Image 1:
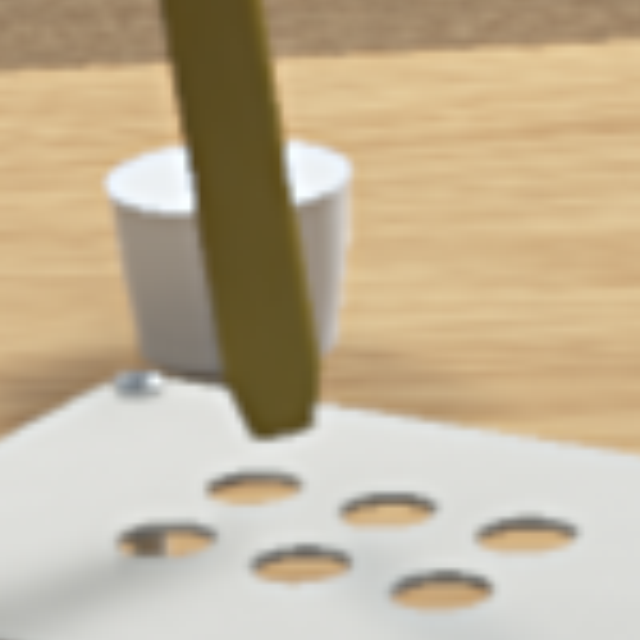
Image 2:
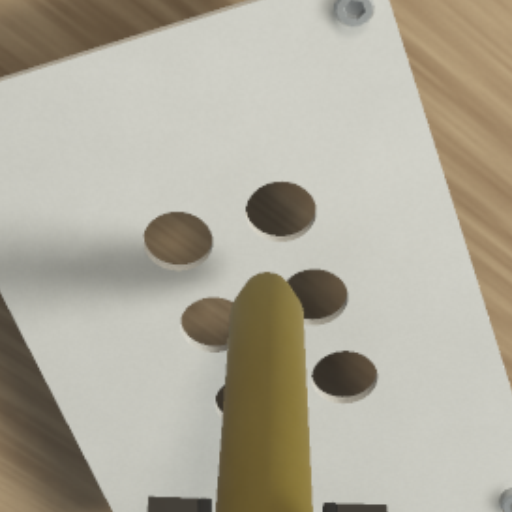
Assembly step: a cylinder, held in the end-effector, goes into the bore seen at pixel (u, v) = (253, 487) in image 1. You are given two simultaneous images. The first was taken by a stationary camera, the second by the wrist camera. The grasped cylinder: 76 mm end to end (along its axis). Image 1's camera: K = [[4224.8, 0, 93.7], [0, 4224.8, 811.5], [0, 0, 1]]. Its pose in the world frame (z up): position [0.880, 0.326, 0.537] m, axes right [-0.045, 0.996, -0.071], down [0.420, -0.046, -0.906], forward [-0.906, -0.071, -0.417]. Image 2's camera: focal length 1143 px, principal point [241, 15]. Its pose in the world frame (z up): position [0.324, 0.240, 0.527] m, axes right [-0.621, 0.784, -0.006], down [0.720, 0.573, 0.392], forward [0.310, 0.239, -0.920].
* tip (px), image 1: [282, 431]
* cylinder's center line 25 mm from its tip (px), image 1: [247, 221]
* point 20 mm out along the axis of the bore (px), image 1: [244, 327]
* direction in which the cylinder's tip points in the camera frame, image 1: [0.17, 0.93, 0.31]
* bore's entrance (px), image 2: [281, 212]
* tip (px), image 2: [267, 294]
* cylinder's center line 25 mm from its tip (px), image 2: [266, 378]
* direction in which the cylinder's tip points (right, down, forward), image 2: [0.03, -0.25, 0.97]
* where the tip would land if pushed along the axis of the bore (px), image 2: [266, 258]
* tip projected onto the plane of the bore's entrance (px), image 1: [286, 512]
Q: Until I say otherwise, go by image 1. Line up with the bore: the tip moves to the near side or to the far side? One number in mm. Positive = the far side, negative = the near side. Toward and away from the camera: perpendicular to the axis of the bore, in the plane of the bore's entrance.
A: 9
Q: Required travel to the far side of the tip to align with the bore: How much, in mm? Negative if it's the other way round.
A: 9
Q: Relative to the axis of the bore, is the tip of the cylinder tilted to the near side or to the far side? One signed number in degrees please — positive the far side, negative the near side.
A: -6
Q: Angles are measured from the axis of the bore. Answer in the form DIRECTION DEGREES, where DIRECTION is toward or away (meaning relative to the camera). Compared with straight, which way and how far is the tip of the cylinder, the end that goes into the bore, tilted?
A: toward 6
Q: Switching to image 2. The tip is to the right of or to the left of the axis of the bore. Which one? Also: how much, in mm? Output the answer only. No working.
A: 3 mm left
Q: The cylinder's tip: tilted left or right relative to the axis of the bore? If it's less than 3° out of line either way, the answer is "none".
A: none
